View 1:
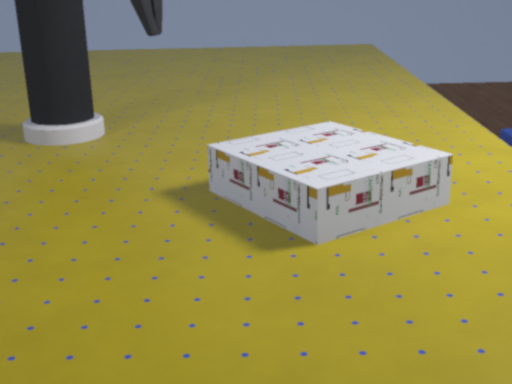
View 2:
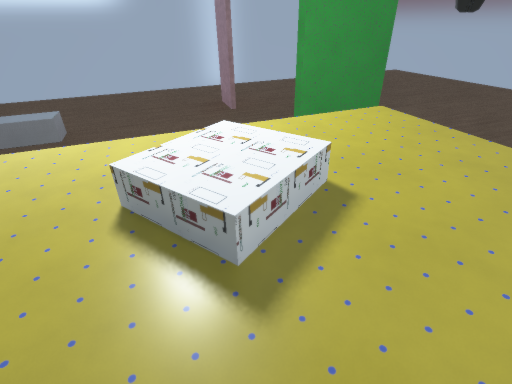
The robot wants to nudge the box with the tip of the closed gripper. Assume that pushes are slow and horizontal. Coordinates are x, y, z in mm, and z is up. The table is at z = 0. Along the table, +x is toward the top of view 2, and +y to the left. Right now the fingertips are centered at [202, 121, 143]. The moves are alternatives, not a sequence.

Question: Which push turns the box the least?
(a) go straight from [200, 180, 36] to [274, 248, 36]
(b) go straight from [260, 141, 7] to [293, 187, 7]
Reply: (a)

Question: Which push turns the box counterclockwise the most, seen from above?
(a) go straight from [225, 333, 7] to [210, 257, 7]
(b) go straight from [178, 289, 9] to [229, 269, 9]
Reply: (a)

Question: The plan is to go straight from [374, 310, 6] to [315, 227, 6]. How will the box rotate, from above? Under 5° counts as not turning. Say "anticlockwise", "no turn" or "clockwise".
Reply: clockwise

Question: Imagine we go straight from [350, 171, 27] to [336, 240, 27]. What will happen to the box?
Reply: It slides, and turns counterclockwise by about 15° (seen from above).

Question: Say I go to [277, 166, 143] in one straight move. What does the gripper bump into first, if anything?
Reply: Nothing

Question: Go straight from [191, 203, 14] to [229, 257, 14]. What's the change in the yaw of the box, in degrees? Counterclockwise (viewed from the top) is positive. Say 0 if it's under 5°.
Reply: -22

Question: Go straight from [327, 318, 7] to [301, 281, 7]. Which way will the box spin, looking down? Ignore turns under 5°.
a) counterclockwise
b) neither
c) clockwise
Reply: b

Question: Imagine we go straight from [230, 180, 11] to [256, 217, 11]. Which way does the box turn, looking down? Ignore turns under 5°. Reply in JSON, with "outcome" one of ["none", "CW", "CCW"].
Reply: {"outcome": "none"}

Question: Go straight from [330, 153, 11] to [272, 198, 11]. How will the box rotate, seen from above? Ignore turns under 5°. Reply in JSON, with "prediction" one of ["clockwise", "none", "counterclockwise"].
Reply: {"prediction": "clockwise"}

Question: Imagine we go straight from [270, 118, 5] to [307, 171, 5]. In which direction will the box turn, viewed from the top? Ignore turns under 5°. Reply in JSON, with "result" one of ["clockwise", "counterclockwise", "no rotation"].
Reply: {"result": "counterclockwise"}
